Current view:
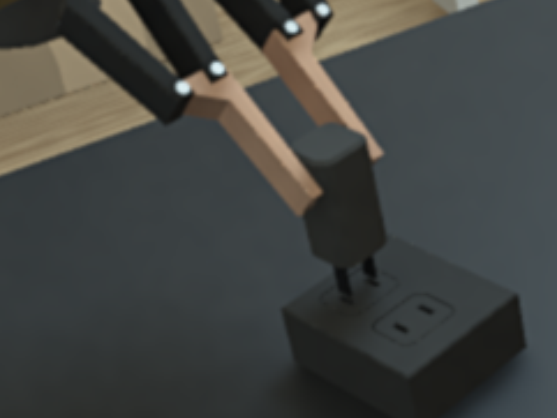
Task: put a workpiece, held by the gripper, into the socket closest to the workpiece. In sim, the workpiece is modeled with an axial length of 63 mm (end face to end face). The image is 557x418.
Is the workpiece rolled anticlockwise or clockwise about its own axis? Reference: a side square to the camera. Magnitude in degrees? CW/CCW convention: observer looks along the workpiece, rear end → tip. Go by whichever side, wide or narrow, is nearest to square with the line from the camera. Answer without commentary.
35° anticlockwise
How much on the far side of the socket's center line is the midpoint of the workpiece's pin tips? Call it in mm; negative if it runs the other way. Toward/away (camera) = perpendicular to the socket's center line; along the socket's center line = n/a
0.0
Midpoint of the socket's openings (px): (359, 290)
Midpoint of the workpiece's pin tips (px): (358, 285)
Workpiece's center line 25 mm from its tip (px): (346, 230)
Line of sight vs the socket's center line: 54°
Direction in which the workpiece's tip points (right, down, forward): [0.13, 0.83, 0.54]
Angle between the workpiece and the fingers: 47°
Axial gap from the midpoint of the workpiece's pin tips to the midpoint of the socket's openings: 2.7 mm
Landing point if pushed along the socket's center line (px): (359, 290)
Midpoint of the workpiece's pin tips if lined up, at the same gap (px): (358, 285)
